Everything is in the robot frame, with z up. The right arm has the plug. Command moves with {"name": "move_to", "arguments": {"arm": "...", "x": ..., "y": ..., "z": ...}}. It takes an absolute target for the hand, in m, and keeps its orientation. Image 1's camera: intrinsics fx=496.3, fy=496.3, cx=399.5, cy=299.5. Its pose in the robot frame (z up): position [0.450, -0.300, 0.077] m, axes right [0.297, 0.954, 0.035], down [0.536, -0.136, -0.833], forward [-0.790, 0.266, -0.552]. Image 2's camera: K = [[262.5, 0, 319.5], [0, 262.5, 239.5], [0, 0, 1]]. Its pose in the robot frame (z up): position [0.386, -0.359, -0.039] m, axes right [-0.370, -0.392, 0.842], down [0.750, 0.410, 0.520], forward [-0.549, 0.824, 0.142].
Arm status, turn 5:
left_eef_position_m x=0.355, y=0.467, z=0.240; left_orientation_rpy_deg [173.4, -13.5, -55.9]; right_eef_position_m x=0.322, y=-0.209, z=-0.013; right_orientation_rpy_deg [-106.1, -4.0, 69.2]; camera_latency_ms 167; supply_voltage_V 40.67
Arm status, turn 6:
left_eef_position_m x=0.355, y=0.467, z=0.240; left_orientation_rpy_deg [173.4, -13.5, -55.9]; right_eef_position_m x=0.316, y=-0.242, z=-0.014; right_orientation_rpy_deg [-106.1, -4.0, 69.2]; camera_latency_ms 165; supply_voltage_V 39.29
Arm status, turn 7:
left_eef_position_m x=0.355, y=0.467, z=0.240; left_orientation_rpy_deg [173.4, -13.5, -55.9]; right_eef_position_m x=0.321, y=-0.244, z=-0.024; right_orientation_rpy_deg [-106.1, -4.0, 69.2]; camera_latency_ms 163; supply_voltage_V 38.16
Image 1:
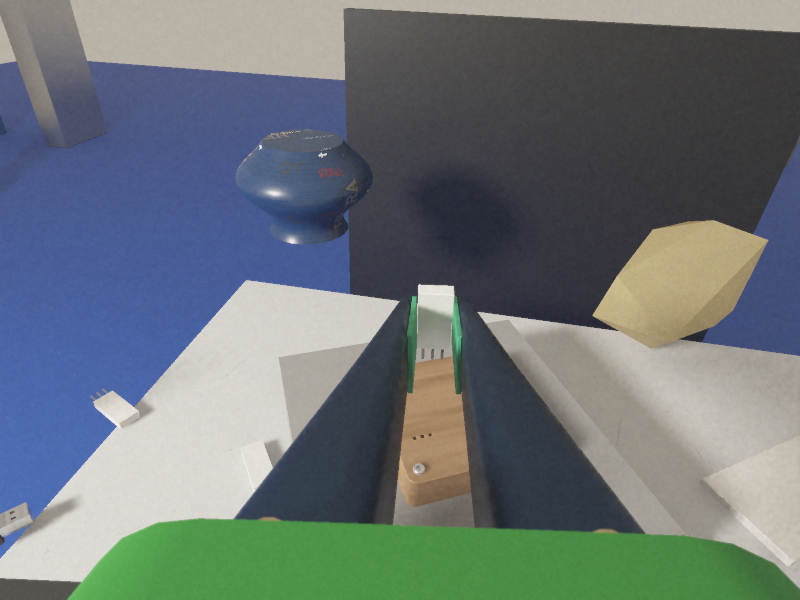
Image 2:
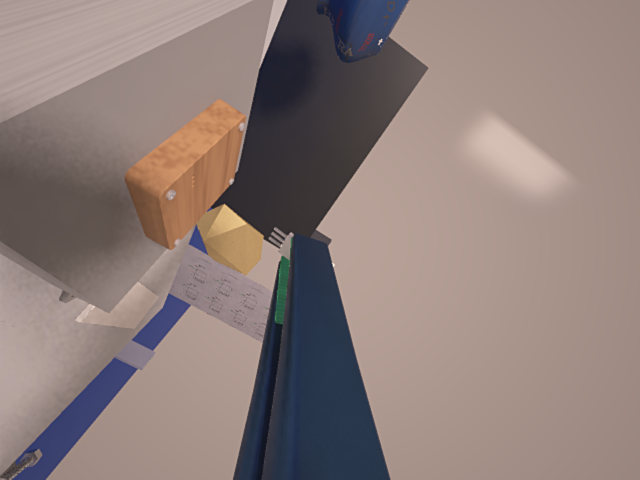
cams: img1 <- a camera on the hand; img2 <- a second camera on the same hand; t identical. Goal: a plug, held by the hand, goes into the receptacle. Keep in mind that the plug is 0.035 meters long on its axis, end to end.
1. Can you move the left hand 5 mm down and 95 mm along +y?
{"name": "move_to", "arguments": {"arm": "left", "x": 0.355, "y": 0.562, "z": 0.235}}

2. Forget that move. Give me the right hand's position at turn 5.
x=0.322, y=-0.209, z=-0.013

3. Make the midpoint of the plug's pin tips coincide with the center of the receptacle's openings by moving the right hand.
{"name": "move_to", "arguments": {"arm": "right", "x": 0.319, "y": -0.244, "z": -0.069}}
